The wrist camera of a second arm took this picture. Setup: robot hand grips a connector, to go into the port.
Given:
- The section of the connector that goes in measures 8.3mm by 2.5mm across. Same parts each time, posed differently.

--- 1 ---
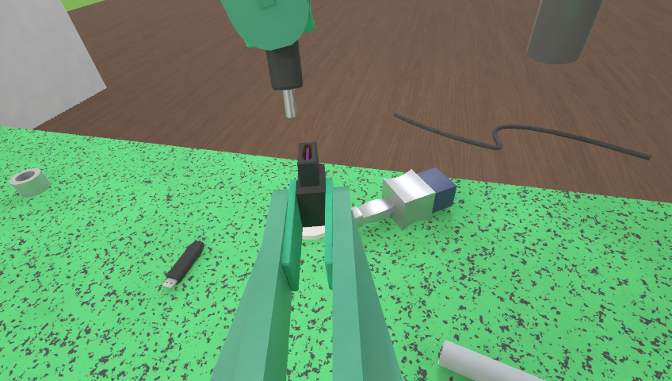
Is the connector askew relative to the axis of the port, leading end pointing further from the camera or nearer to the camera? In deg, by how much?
Nearer, 15.0°
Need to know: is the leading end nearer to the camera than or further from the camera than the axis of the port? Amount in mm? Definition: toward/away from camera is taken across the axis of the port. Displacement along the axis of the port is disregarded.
Nearer, 0.4 mm
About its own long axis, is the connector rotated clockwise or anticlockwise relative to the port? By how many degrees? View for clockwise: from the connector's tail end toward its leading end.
Anticlockwise, 3.2°
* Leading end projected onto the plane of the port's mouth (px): x=298, y=153

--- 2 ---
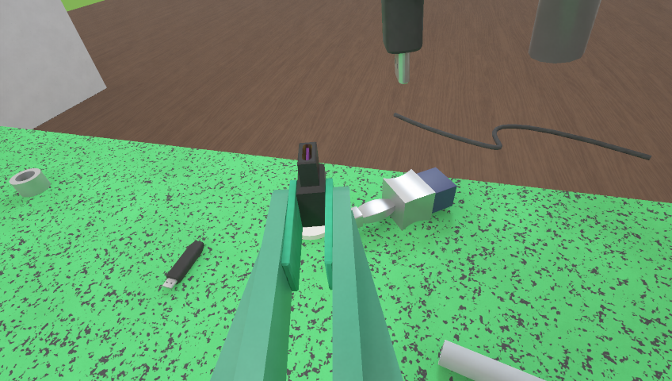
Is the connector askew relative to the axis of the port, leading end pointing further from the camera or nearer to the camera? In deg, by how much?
Nearer, 0.5°
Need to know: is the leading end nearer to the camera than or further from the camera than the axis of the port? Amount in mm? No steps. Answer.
Nearer, 3.3 mm
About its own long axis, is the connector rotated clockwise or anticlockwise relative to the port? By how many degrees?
Clockwise, 2.7°
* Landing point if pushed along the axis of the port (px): x=398, y=153

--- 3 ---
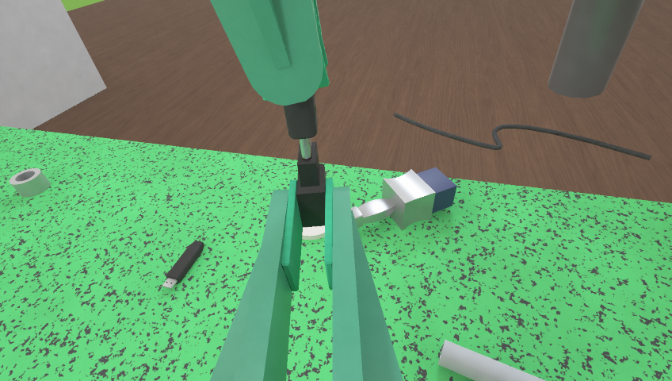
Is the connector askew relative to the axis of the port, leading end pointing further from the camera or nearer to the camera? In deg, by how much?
0.0°
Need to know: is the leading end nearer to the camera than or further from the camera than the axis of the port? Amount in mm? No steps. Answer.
0.0 mm
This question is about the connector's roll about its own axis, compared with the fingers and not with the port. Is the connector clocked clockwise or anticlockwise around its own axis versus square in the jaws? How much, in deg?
0.0°
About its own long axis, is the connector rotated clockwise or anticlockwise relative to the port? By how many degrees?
0.0°
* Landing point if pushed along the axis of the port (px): x=307, y=151
